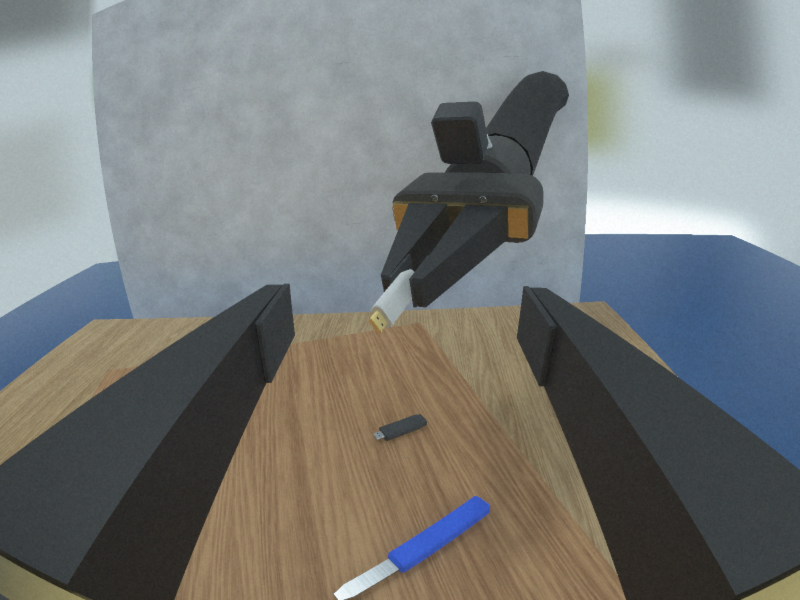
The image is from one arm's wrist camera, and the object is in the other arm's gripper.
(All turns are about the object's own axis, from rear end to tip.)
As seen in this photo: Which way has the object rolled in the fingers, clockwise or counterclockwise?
Counterclockwise
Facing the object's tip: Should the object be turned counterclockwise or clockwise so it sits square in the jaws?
Clockwise
